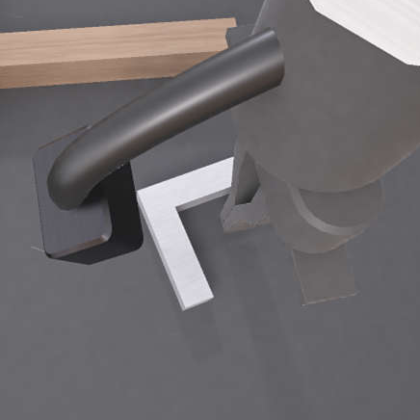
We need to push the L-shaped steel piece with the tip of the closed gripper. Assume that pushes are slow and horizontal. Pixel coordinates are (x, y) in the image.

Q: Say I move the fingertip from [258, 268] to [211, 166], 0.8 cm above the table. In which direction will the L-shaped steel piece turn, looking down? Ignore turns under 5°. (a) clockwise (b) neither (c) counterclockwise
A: c
